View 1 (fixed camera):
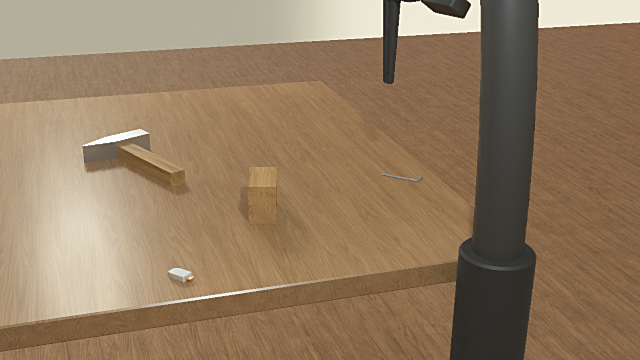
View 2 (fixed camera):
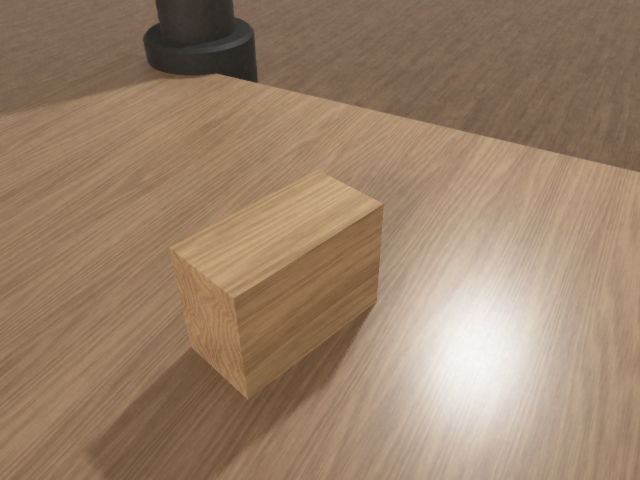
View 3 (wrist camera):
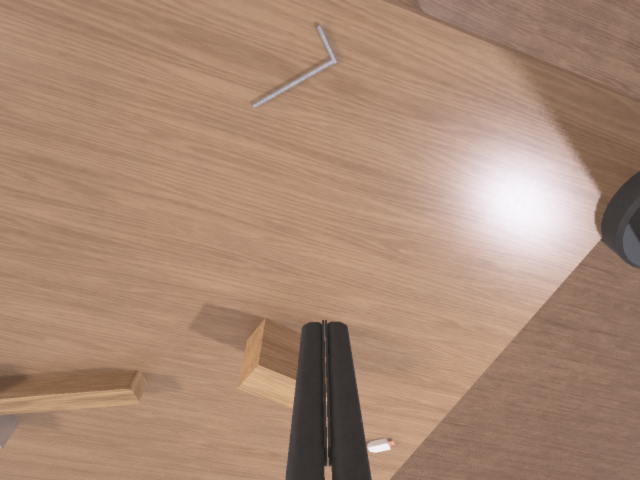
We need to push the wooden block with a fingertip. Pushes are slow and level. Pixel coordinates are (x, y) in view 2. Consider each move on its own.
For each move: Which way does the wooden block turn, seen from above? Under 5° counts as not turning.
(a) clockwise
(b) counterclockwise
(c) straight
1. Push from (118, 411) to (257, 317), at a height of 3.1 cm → b
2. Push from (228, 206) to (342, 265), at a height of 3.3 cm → a
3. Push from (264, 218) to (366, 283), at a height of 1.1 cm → a
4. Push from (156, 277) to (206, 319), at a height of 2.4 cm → b
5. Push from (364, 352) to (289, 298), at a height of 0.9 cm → b
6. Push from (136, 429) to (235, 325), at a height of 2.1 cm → c
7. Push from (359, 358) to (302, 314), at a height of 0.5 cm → b
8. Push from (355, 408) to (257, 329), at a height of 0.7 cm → a
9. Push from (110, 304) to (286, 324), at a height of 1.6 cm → b
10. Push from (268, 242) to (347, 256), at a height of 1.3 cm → a
